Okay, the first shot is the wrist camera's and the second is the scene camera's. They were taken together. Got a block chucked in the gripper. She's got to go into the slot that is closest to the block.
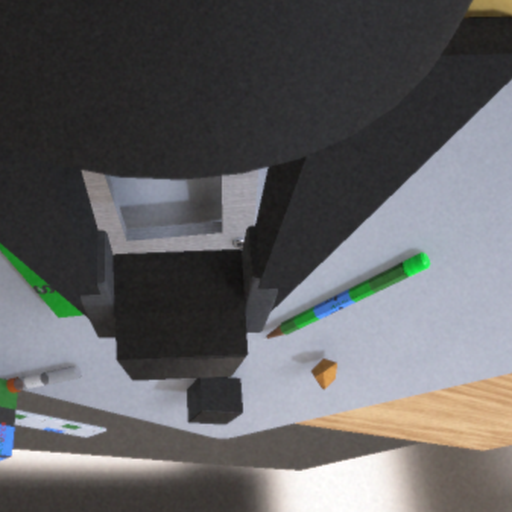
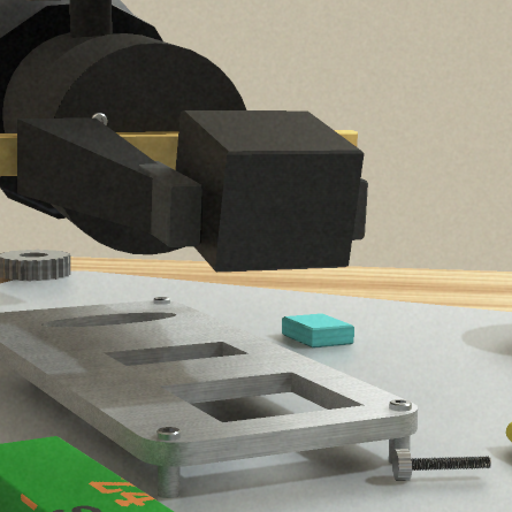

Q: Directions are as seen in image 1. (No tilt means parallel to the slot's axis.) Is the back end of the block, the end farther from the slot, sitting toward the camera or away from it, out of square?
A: Away from it
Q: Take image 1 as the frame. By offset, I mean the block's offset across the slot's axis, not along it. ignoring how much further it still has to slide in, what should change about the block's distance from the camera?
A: make it farther
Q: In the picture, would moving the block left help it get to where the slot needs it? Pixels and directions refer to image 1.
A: Yes
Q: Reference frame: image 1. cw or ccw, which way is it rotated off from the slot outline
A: cw
